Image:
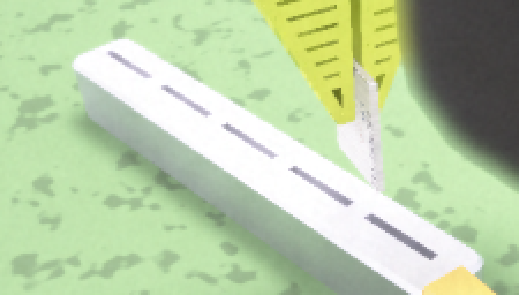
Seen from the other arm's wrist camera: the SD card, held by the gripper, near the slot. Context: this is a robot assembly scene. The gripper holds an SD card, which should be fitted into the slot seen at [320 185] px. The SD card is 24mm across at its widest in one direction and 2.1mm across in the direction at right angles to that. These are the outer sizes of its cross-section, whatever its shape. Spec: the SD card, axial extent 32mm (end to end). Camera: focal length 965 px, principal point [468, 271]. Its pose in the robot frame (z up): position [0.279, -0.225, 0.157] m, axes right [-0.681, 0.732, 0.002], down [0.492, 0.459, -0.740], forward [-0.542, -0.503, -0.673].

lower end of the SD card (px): [361, 168]
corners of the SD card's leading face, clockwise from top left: [339, 146], [346, 144], [384, 191], [377, 193]
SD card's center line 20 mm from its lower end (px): [355, 103]
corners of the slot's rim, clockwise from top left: [286, 169], [295, 164], [354, 202], [346, 207]
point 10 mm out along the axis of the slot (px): [316, 155]

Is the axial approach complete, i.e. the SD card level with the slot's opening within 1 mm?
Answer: no
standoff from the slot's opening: 9 mm
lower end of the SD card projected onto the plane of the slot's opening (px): [363, 195]
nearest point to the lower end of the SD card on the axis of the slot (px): [316, 158]

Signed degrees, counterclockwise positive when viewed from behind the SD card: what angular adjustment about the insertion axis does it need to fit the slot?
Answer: +18

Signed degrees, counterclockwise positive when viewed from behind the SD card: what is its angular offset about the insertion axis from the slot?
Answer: -18

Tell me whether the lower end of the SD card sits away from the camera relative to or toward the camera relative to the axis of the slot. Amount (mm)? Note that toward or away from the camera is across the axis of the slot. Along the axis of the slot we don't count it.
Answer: toward, 6 mm

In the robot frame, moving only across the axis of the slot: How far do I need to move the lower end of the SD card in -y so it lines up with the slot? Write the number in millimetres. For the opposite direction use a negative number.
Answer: 12

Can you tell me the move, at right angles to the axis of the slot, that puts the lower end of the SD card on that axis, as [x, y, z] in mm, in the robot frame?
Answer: [5.1, -11.9, 0.0]

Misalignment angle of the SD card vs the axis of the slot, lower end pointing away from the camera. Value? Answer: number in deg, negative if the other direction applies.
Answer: 0

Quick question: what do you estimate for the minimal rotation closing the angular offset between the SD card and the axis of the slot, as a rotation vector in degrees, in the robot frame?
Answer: [0, 0, 0]
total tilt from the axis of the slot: 0°
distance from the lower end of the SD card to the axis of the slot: 13 mm
